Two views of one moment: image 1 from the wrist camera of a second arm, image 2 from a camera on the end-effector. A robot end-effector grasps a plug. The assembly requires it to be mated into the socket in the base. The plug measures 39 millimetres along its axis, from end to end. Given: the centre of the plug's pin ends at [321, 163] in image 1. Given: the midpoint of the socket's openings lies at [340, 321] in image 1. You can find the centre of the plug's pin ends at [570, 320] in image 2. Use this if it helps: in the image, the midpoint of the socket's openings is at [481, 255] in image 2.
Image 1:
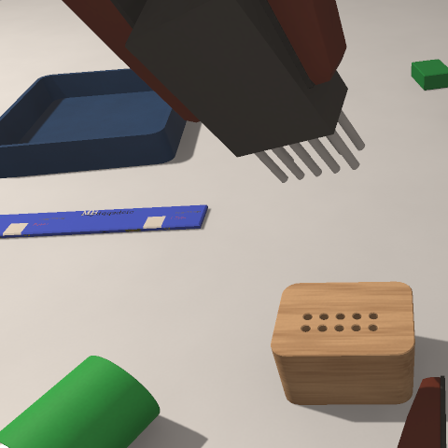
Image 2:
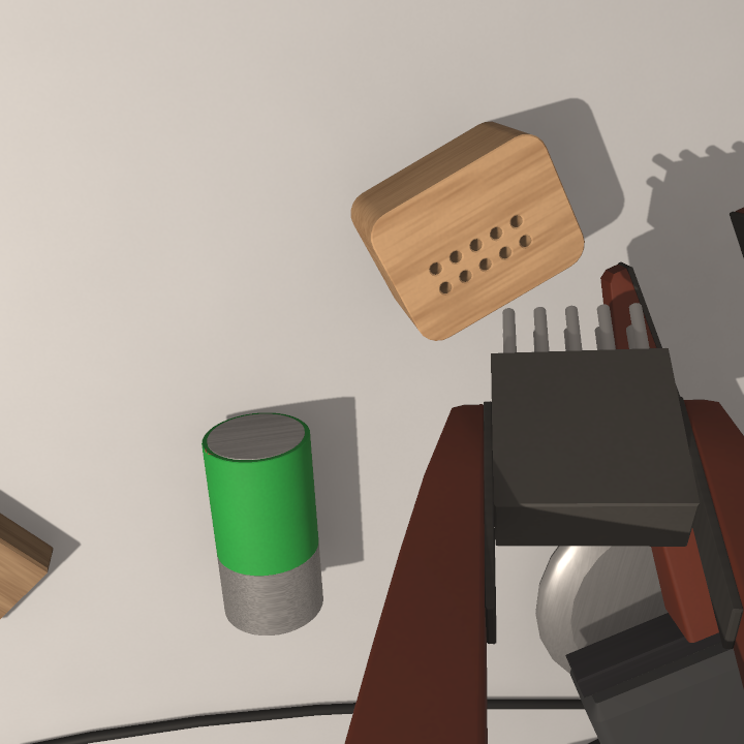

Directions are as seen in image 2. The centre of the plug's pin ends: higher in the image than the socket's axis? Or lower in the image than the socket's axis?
Higher
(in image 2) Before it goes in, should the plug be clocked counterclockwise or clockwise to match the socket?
counterclockwise
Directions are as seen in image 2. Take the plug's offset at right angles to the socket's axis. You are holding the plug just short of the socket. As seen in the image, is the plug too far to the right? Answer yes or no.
No
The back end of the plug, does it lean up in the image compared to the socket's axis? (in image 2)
No
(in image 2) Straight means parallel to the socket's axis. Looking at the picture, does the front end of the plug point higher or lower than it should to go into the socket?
higher
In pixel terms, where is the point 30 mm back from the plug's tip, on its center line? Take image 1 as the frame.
[225, 46]
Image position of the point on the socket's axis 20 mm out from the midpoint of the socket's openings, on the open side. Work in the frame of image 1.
[333, 268]
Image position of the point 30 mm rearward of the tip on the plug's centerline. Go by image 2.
[586, 471]
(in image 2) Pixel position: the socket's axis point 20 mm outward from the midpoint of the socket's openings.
[514, 280]
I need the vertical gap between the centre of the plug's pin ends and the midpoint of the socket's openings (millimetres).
48 mm
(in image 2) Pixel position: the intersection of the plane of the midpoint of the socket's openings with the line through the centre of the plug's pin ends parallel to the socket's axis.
[478, 248]
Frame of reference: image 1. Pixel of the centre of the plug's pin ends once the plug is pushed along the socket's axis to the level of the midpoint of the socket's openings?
[340, 317]
